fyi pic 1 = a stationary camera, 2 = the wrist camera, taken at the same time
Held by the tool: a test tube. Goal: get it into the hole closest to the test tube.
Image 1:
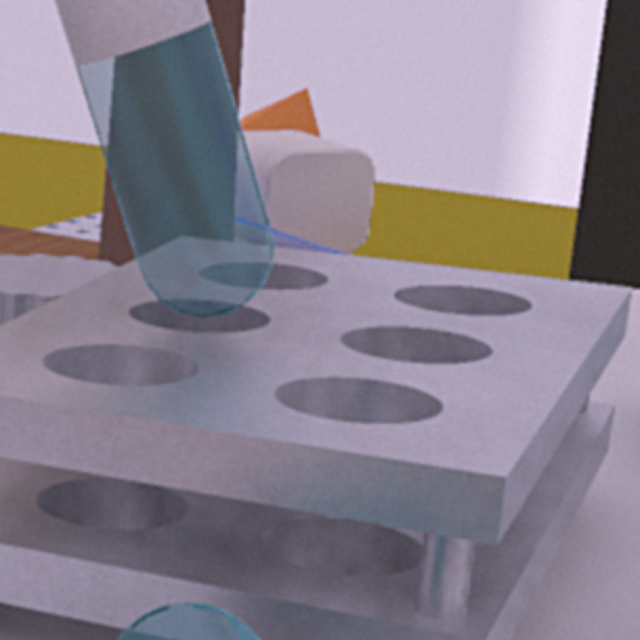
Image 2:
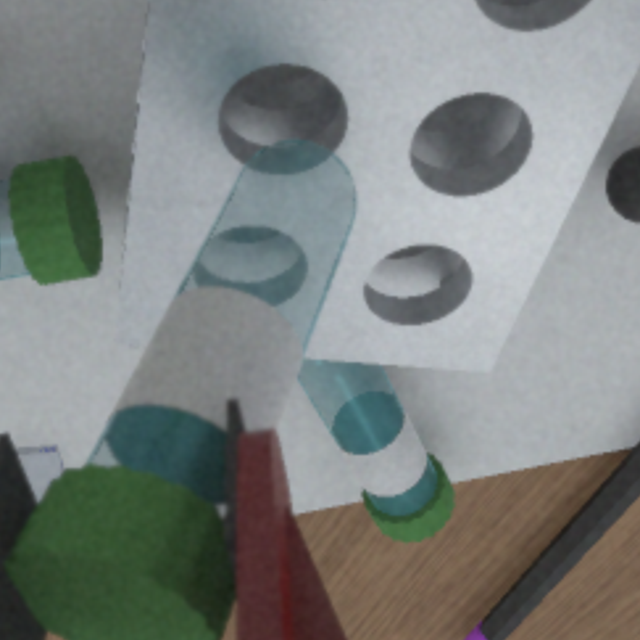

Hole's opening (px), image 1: (199, 315)
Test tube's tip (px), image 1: (224, 311)
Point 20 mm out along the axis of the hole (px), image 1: (210, 159)
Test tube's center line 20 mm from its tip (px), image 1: (177, 157)
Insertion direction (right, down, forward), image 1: [-0.02, 0.95, 0.32]
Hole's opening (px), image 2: (283, 122)
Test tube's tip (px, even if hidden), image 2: (311, 166)
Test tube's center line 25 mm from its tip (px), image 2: (257, 286)
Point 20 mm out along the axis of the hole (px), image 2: (294, 213)
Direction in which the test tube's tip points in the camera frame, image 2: [0.25, -0.68, 0.69]
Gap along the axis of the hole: 2.2 mm
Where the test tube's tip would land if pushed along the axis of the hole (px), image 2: (310, 157)
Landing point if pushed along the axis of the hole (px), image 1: (222, 328)

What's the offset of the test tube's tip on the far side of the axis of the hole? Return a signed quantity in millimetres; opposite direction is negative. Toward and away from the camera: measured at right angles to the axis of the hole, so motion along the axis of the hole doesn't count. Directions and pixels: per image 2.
6.4

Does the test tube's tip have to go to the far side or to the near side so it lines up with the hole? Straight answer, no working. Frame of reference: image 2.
Near side

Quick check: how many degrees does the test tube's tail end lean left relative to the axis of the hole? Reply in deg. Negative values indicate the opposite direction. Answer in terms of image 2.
21

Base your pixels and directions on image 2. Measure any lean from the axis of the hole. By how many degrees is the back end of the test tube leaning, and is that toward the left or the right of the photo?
21°, toward the left.

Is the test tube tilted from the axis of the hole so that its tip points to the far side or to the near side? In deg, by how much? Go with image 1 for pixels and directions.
1° to the near side

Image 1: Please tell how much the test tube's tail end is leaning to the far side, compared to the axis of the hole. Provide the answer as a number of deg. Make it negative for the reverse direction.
1
